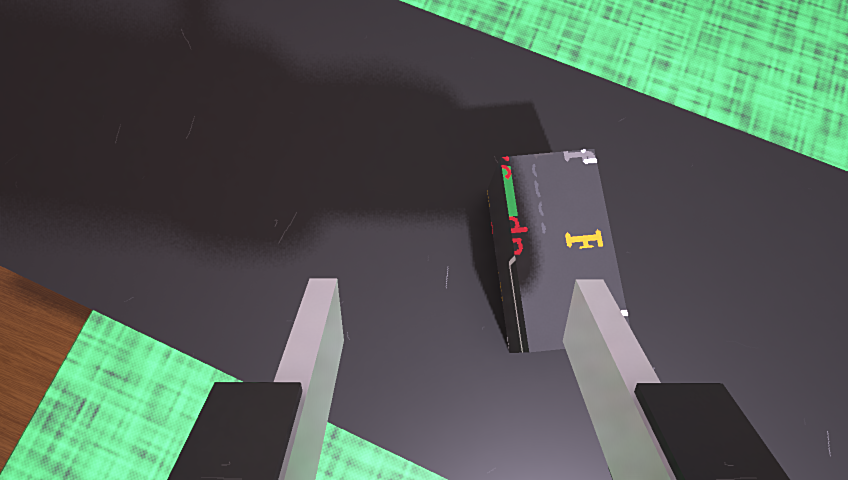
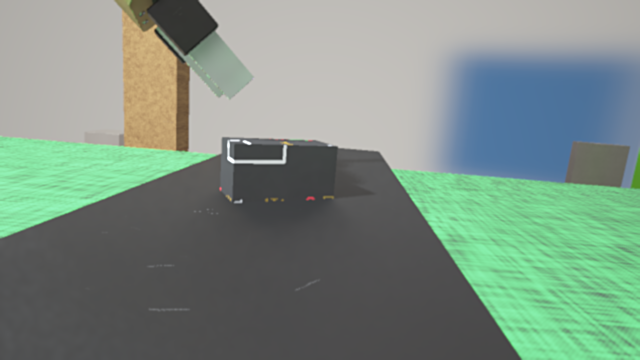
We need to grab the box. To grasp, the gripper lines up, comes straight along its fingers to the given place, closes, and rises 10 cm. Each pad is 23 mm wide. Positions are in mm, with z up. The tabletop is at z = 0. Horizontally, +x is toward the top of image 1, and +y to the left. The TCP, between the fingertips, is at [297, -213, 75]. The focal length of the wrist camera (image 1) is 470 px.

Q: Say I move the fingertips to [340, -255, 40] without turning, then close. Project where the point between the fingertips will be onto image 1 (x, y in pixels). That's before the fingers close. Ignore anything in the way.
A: [554, 208]

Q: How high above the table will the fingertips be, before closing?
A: 40 mm

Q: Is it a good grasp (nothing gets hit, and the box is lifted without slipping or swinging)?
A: Yes.

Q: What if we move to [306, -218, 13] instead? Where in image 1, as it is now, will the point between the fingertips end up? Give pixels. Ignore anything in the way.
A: [454, 303]

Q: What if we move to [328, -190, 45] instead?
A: [384, 233]

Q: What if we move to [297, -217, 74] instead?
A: [467, 310]

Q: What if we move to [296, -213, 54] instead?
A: [450, 319]

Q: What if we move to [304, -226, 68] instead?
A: [491, 291]

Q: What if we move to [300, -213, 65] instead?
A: [452, 303]

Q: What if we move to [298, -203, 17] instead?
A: [419, 321]
